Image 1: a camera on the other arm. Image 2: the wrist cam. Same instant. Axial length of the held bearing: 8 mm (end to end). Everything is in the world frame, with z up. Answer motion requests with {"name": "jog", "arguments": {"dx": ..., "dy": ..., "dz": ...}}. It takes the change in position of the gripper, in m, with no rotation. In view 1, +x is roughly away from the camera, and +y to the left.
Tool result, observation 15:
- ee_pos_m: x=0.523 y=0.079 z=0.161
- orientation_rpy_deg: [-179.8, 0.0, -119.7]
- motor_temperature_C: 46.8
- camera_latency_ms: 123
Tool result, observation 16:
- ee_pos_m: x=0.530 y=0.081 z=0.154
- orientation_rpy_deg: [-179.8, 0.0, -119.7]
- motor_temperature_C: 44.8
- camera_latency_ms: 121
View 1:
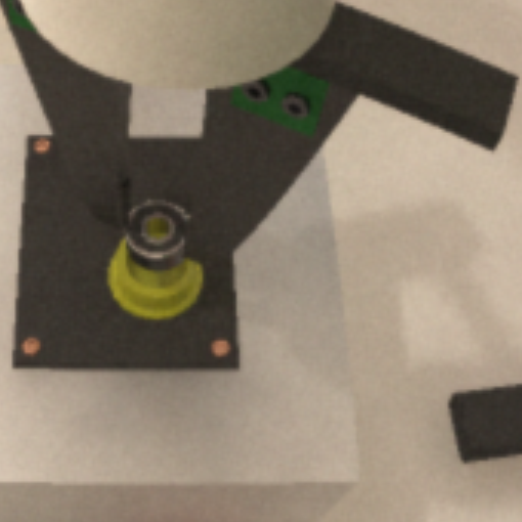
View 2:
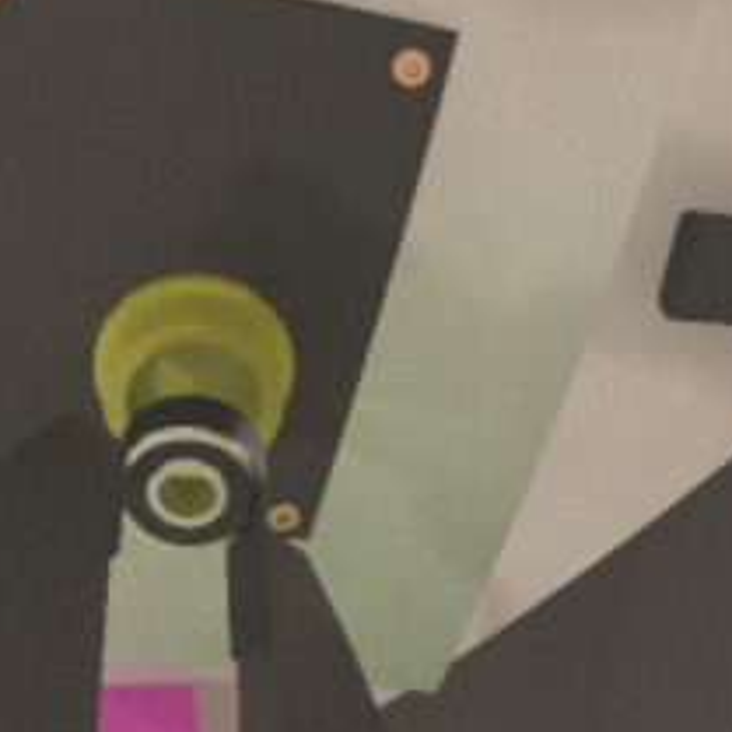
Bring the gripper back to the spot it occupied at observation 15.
{"name": "jog", "arguments": {"dx": -0.007, "dy": -0.002, "dz": 0.007}}
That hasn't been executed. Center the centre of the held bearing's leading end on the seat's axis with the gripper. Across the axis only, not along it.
{"name": "jog", "arguments": {"dx": 0.001, "dy": 0.000, "dz": 0.000}}
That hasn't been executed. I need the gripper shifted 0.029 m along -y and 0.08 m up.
{"name": "jog", "arguments": {"dx": 0.000, "dy": -0.029, "dz": 0.080}}
